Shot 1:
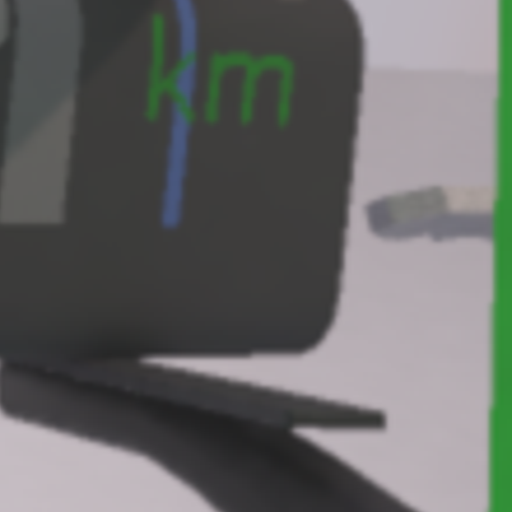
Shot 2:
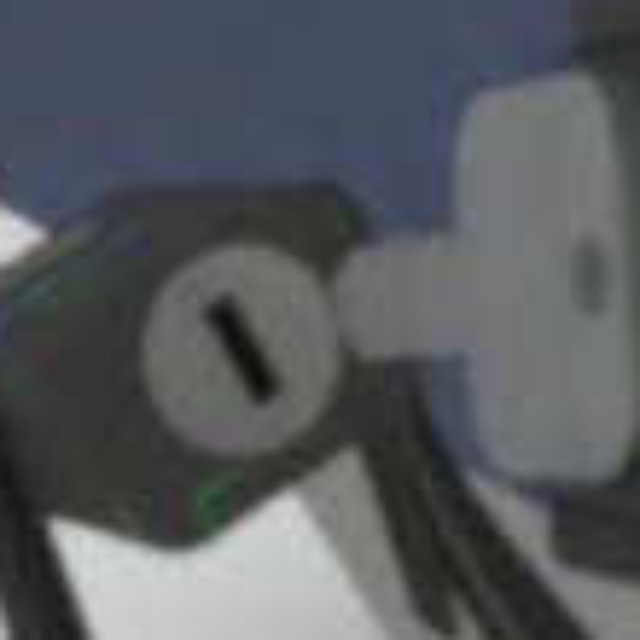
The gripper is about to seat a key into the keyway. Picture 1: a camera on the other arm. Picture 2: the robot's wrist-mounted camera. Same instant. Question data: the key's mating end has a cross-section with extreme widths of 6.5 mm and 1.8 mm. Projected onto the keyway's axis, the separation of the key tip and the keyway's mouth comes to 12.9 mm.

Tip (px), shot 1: [378, 214]
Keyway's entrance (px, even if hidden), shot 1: [251, 165]
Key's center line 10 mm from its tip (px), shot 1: [480, 215]
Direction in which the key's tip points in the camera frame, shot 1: [-0.81, -0.11, -0.58]
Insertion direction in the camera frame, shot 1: [-0.85, -0.11, -0.51]
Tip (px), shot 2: [351, 299]
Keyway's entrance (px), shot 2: [243, 350]
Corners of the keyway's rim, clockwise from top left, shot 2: [199, 310], [230, 289], [286, 389], [255, 410]
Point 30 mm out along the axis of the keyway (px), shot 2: [451, 378]
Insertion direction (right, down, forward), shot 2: [-0.37, 0.09, 0.92]
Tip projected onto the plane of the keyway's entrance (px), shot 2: [268, 292]
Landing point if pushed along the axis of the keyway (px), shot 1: [223, 210]
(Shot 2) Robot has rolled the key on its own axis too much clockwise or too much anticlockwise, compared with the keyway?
clockwise
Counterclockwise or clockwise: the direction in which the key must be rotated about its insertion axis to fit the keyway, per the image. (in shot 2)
counterclockwise
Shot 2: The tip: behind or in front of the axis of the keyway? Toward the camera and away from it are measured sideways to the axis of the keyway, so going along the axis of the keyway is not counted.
Behind
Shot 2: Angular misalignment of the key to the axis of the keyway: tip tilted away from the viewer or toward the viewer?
Away
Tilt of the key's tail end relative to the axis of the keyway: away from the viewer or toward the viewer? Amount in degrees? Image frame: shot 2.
3 deg toward
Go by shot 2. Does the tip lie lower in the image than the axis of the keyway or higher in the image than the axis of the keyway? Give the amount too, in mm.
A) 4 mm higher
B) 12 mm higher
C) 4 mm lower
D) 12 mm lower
A
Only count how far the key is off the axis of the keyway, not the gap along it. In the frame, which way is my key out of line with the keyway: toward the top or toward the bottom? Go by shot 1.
bottom
